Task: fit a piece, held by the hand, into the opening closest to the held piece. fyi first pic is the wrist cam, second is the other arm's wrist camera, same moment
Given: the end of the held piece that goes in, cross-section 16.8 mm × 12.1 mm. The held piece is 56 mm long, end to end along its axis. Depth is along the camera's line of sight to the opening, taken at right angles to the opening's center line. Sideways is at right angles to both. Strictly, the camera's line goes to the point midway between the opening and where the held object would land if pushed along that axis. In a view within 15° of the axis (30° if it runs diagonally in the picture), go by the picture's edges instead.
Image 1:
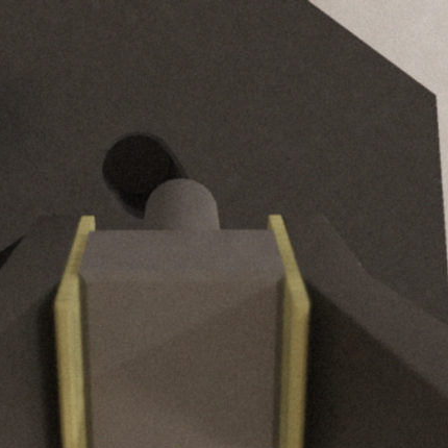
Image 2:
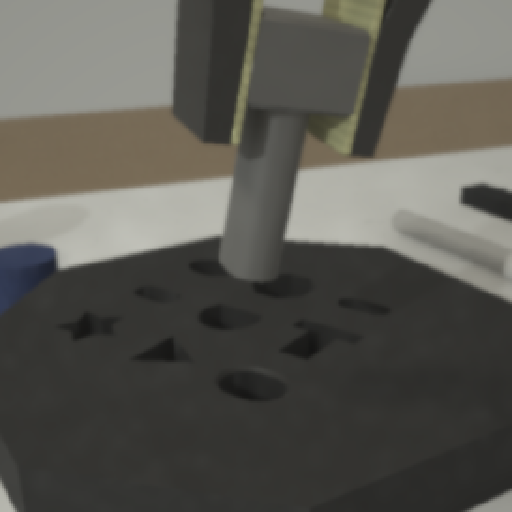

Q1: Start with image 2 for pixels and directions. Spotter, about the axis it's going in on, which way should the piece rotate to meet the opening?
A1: Counterclockwise
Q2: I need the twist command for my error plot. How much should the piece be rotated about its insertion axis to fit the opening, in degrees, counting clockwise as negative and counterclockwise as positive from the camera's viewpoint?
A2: 33°
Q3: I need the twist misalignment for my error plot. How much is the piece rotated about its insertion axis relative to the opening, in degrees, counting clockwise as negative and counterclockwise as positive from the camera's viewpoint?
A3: -33°
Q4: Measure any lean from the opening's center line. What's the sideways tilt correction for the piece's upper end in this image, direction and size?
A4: Left, 11°
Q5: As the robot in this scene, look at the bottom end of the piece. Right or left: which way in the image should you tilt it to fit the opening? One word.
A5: right
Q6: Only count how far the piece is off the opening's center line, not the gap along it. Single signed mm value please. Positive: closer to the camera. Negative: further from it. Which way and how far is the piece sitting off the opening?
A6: 3
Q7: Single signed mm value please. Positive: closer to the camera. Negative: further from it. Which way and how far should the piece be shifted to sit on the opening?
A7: -3
